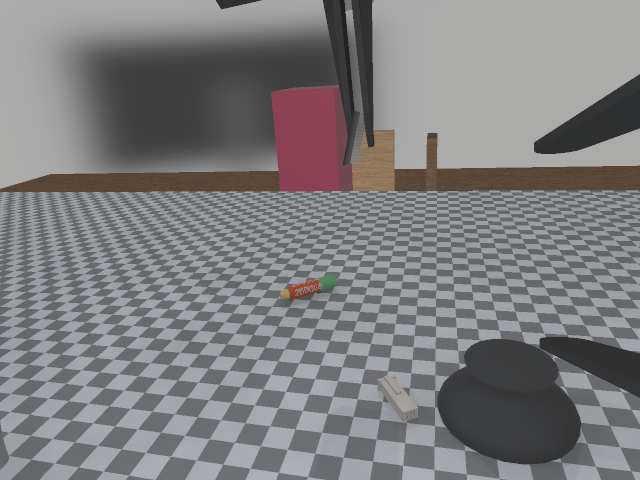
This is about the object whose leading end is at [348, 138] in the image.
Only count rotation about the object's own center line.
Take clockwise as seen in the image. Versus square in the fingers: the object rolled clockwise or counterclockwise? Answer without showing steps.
Clockwise
